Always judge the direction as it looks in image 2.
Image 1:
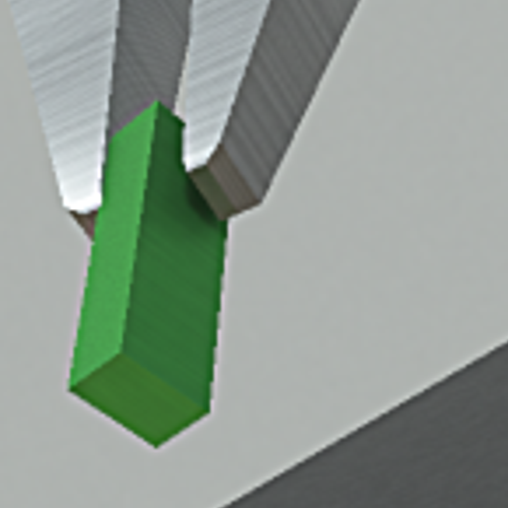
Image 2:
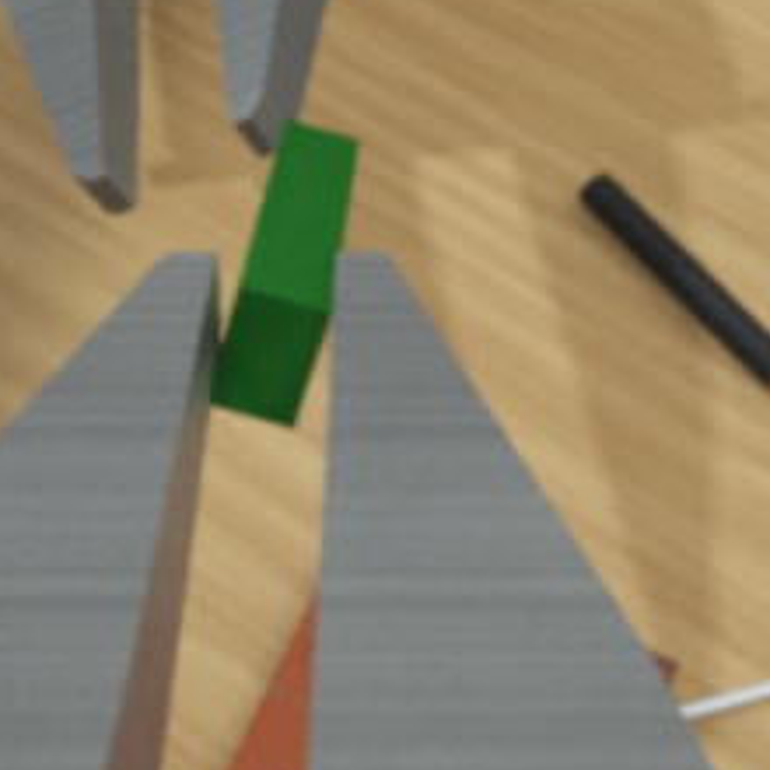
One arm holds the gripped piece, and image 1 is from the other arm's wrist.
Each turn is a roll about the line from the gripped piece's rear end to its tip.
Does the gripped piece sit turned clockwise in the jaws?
Yes
